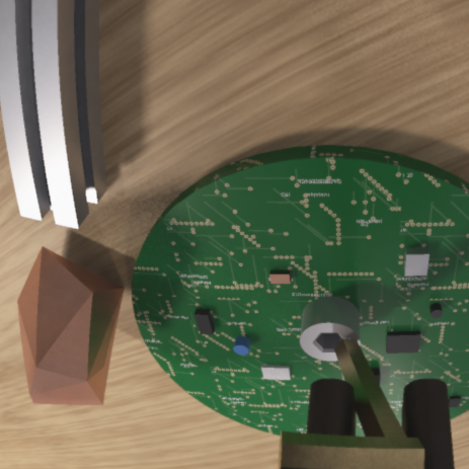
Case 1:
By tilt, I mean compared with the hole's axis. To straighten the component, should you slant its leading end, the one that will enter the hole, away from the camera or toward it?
toward

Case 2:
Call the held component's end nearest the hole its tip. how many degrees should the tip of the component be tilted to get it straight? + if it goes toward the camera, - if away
+30°

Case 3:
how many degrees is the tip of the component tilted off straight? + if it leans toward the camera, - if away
-30°

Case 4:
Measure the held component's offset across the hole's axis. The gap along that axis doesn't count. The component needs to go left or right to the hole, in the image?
Left

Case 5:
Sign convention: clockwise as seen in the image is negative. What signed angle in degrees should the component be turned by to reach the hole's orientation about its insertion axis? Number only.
11

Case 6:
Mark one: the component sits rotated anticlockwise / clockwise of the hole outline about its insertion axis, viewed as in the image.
clockwise

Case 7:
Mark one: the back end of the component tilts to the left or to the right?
right

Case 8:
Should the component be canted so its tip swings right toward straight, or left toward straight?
Right

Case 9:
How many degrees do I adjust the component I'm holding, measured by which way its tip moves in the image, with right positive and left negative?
8°

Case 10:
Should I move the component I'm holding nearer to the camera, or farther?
I should move it nearer.
